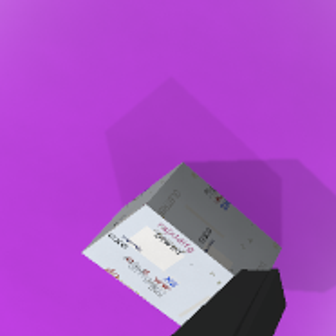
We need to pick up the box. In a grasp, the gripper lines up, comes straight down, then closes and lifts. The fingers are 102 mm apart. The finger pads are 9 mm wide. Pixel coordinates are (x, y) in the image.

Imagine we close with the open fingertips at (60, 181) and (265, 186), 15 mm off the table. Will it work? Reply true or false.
false
